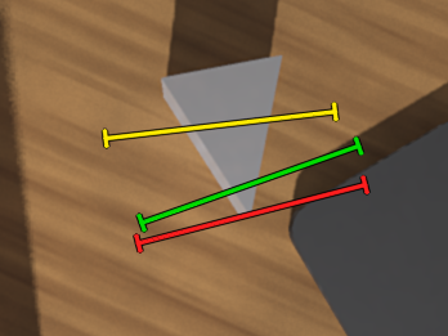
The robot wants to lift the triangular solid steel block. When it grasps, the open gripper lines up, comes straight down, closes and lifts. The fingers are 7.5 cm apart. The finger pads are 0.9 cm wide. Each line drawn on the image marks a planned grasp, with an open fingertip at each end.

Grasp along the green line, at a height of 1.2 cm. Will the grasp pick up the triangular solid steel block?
Yes.
